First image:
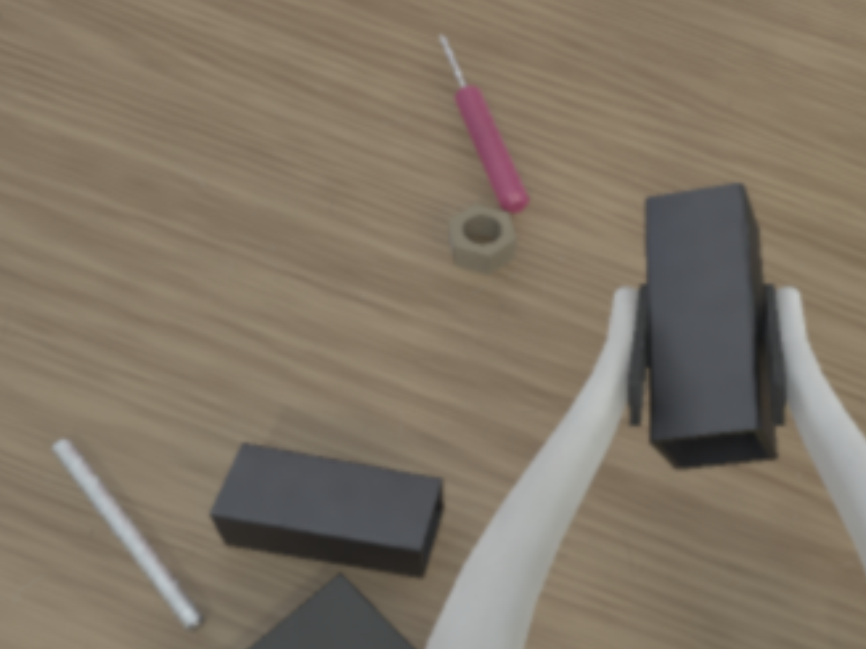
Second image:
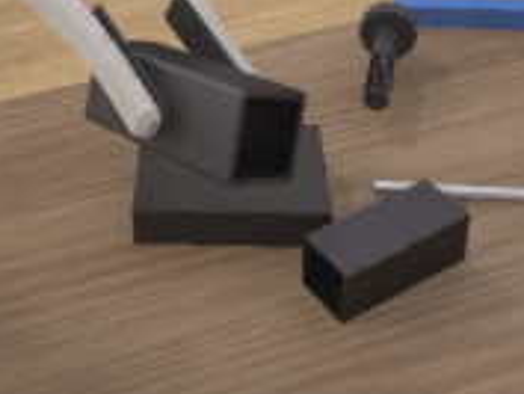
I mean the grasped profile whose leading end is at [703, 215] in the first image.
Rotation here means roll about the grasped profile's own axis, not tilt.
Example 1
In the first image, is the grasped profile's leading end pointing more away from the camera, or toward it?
away

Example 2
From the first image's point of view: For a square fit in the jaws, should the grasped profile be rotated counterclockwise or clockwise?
clockwise

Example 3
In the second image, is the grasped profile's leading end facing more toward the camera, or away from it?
toward

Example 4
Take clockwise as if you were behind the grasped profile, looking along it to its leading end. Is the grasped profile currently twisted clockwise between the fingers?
no
